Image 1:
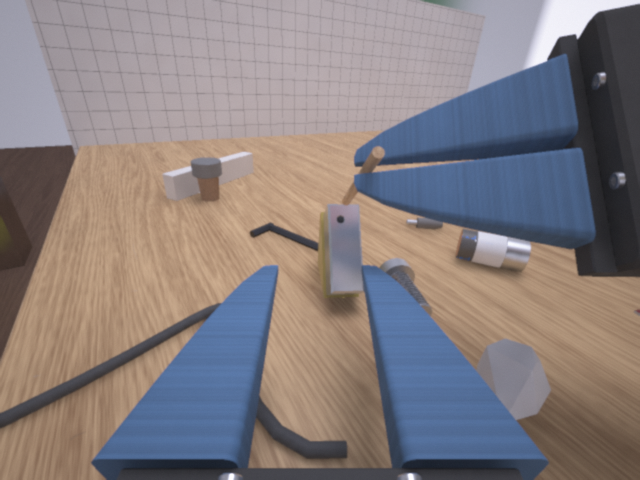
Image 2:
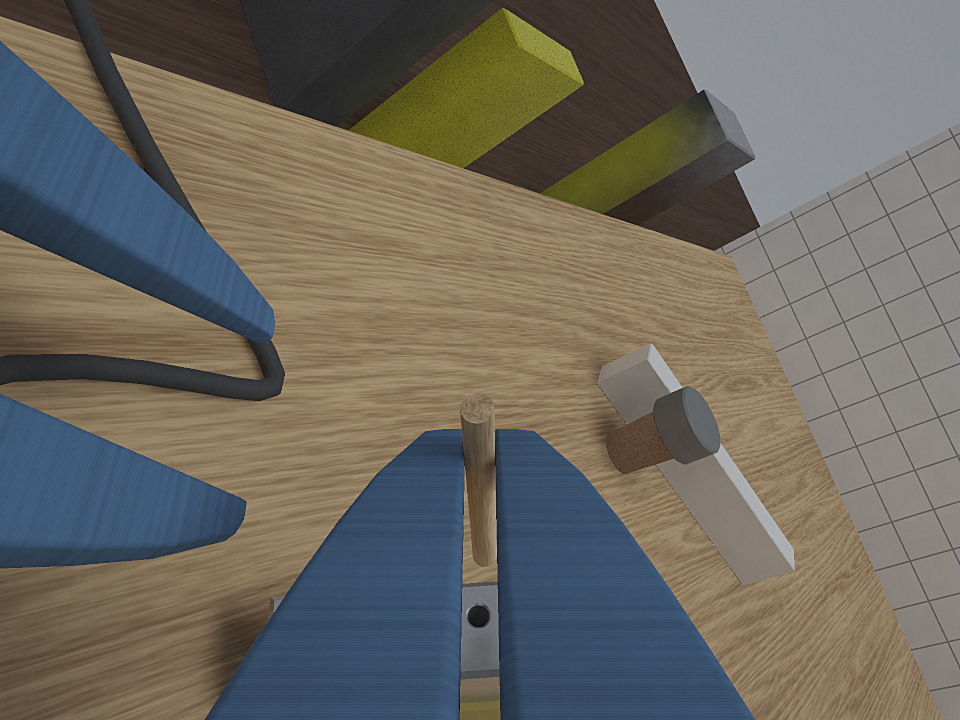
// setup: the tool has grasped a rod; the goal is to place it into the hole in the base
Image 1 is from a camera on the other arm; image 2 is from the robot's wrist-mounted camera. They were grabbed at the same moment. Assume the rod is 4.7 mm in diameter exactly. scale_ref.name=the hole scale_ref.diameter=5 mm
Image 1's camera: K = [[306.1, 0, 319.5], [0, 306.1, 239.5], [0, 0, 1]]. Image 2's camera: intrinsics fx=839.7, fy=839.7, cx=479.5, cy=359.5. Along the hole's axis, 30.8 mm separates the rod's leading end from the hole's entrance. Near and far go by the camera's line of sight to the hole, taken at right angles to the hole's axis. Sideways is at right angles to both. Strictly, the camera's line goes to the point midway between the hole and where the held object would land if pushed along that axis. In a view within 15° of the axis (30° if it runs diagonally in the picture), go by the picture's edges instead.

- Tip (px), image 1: [346, 201]
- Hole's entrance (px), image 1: [340, 219]
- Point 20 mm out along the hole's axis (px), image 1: [346, 210]
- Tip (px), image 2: [484, 555]
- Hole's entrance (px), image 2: [478, 615]
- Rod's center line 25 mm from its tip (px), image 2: [482, 504]
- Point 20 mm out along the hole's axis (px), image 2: [478, 585]
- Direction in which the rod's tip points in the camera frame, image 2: [0.02, 0.54, 0.84]
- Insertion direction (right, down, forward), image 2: [0.00, 0.56, 0.83]
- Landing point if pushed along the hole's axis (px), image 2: [484, 604]
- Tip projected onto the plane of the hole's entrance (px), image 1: [337, 217]
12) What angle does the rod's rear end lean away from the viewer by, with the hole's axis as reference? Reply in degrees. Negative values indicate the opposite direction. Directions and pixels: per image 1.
-1
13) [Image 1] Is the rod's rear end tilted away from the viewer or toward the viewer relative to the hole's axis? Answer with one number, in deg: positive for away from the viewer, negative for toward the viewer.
-1
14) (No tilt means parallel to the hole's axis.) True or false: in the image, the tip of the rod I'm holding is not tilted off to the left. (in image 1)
False
